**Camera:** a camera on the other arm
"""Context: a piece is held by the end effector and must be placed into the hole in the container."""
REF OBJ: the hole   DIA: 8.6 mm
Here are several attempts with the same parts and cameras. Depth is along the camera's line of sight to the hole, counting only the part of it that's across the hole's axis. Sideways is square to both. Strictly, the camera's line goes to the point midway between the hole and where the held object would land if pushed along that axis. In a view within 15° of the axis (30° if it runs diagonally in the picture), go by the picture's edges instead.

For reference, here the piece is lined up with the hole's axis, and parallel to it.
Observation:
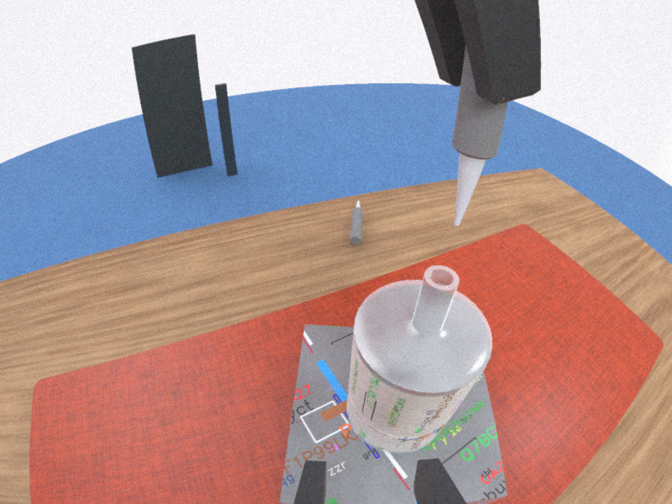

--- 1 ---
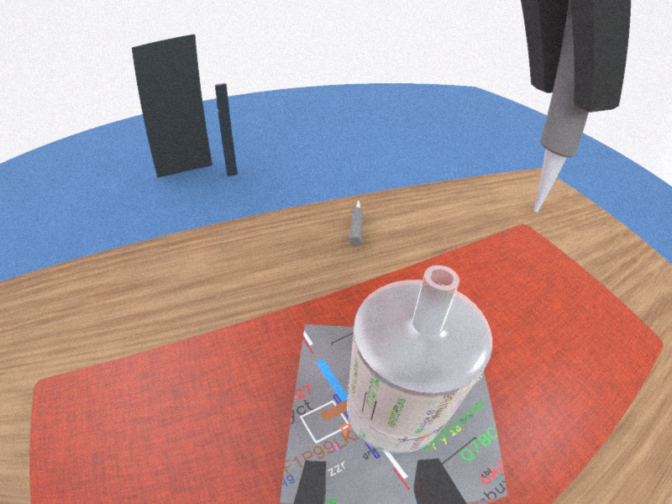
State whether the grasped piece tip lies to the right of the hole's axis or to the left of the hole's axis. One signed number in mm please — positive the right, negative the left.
24.2
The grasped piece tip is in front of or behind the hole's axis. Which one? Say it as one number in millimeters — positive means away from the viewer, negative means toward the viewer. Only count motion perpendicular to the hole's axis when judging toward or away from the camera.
24.7
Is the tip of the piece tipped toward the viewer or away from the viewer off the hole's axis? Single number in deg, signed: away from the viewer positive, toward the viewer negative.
2
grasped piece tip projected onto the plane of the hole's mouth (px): [515, 263]
